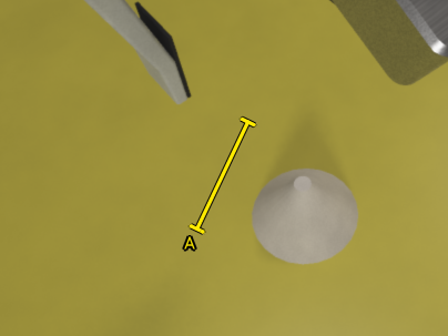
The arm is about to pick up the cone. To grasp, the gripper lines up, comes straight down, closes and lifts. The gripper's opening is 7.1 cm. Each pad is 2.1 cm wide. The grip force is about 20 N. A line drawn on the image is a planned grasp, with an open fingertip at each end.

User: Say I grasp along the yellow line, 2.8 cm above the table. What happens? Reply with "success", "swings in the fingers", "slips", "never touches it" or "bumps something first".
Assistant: never touches it
